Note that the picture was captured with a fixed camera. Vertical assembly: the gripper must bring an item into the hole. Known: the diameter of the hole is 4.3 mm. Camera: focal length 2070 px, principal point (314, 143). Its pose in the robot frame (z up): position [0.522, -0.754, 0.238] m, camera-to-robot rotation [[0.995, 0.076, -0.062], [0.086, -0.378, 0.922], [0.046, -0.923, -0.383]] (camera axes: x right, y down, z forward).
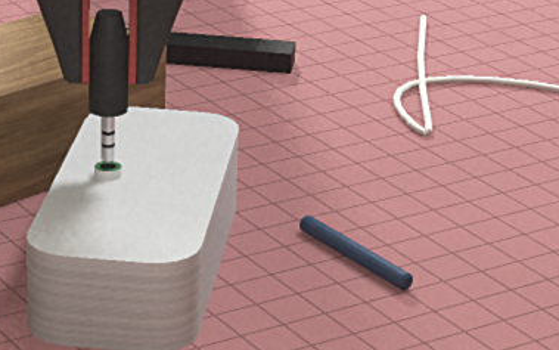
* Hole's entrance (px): (108, 166)
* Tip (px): (107, 160)
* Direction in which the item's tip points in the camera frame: [-0.05, 0.92, 0.38]
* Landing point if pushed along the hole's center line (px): (107, 168)
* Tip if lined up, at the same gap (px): (108, 158)
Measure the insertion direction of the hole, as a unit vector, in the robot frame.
[0.00, 0.00, -1.00]
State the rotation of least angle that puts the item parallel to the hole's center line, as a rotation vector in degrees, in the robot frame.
[0, 0, 0]
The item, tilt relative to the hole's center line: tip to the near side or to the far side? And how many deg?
0 degrees
